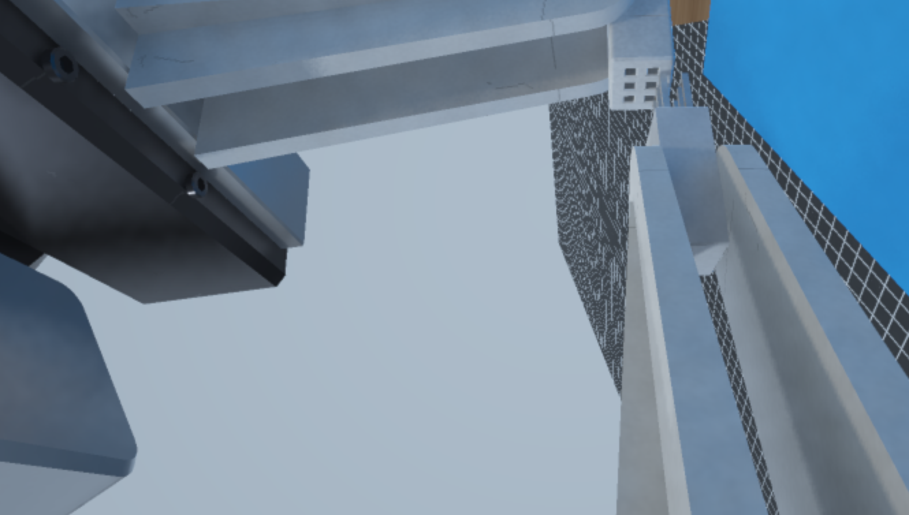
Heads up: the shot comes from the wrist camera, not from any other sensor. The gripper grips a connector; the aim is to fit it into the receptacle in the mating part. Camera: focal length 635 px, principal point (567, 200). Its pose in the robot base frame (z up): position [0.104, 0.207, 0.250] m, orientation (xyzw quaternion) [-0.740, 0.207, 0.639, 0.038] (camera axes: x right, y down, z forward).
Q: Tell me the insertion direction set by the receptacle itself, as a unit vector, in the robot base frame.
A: [-0.12, 0.95, -0.27]
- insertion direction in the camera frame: [0.00, -0.88, 0.47]

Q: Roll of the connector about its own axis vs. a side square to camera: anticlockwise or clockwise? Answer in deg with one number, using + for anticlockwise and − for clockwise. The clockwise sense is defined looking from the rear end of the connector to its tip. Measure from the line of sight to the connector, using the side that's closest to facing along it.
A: -15

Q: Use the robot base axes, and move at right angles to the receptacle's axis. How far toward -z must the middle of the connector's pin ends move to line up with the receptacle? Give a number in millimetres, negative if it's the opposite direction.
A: -5

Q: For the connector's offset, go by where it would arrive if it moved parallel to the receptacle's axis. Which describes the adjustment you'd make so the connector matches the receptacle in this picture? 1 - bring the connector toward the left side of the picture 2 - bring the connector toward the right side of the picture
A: 1

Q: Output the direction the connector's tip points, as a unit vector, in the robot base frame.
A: [-0.13, 0.96, -0.24]

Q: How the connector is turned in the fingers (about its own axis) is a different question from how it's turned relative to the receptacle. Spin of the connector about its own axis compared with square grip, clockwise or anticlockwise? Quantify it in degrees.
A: 4° clockwise

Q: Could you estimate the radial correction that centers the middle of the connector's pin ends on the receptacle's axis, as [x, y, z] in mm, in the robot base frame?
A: [-0.1, 1.3, 4.6]
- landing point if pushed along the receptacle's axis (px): (669, 87)
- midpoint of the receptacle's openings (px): (640, 86)

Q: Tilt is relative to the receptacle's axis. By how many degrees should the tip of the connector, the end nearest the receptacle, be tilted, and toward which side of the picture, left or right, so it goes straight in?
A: 2° to the right

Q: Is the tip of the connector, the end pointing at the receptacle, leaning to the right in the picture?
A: No

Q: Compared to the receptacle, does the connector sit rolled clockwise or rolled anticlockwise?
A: clockwise

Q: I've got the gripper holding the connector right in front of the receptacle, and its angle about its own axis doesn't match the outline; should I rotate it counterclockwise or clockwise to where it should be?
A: Rotate it 4° counterclockwise.
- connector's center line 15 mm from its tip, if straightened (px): (676, 167)
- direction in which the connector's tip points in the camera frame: [-0.03, -0.88, 0.47]
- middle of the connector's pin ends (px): (669, 89)
